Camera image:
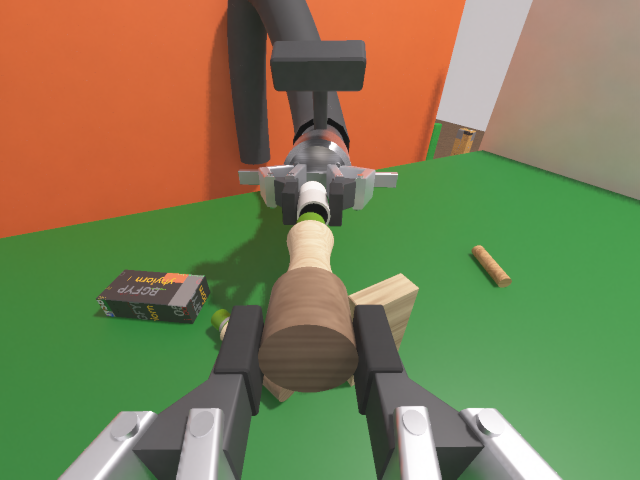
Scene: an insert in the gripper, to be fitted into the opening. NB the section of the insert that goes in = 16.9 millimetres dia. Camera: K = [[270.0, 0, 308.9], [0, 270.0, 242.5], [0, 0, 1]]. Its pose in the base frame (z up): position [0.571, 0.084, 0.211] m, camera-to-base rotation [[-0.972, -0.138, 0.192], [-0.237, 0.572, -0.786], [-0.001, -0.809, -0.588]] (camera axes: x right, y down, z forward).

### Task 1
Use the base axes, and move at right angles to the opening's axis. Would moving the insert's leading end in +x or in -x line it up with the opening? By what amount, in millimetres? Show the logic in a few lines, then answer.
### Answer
Move right ≈ 1.9 mm, along [-0.97, -0.25, 0.04]
Move away from the camera ≈ -0.3 mm, along [-0.06, 0.08, -0.99]
x: 1.9 × -0.97 + -0.3 × -0.06 = -1.8 mm
=> 1.8 mm -x

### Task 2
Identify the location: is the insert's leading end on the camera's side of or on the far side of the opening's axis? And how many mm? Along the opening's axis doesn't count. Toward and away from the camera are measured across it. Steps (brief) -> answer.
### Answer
Tip at (310, 225), opening at (313, 216)
Gap along the axis ≈ 11.0 mm
Pushed straight in, it lands at (310, 217)
Its miss has a component of 0.4 px away from the camera
Scale that way ≈ 1.48 px/mm
Offset = 0.4 / 1.48 = 0.3 mm
=> 0.3 mm to the far side

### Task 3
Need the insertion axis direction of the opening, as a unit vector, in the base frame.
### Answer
[0.24, -0.97, -0.09]

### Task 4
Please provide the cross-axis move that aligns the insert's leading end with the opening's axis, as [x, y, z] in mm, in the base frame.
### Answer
[-1.9, -0.5, 0.3]

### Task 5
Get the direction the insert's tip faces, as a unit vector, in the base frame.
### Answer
[0.22, -0.97, -0.13]

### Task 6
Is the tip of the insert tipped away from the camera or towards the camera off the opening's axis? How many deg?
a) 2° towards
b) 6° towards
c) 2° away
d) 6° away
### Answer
c
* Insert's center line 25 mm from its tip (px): (310, 246)
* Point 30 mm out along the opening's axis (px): (314, 241)
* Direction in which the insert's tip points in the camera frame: [0.01, -0.47, 0.88]
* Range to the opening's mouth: 16.7 cm
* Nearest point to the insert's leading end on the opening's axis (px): (313, 224)
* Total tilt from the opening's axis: 3°
